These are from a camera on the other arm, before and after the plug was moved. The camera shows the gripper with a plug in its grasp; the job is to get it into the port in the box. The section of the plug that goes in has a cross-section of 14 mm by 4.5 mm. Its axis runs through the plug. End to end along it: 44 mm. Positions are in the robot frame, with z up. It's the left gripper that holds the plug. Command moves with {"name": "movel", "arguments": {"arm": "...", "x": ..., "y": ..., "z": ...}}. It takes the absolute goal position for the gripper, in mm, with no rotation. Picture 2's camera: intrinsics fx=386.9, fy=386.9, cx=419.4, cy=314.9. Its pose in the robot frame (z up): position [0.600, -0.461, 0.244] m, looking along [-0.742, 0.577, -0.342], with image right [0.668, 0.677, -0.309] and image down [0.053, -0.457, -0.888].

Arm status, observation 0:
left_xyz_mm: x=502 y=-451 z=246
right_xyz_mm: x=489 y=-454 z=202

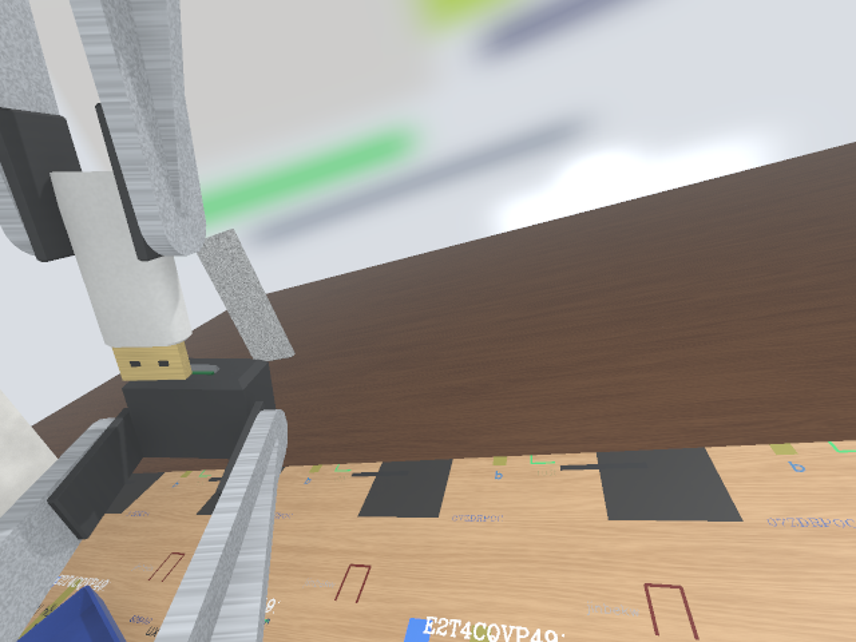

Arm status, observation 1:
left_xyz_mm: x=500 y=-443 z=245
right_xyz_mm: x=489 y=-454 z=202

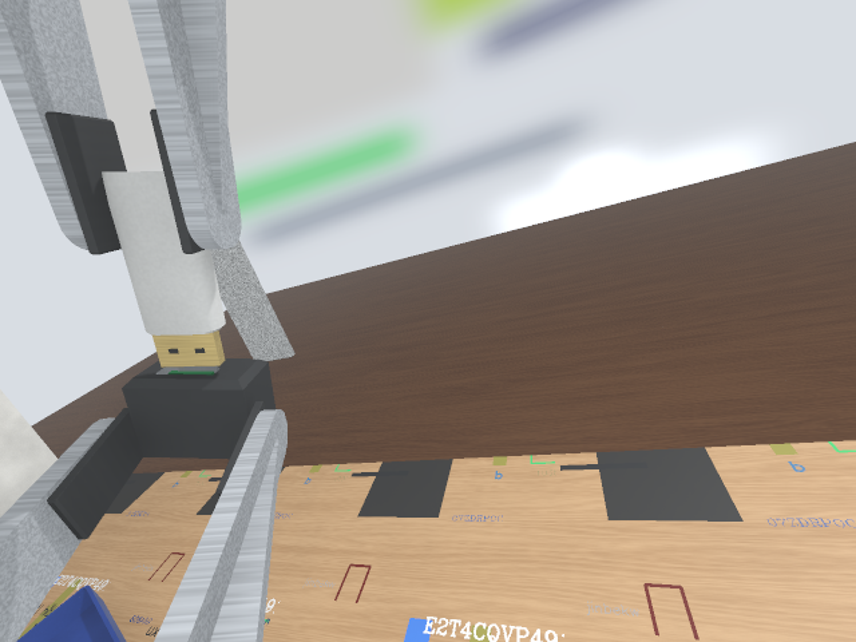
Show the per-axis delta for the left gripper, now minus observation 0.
x=-2 y=8 z=-1

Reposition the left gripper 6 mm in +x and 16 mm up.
{"name": "movel", "arguments": {"arm": "left", "x": 506, "y": -443, "z": 261}}

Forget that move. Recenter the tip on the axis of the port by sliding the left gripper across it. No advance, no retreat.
{"name": "movel", "arguments": {"arm": "left", "x": 496, "y": -444, "z": 246}}
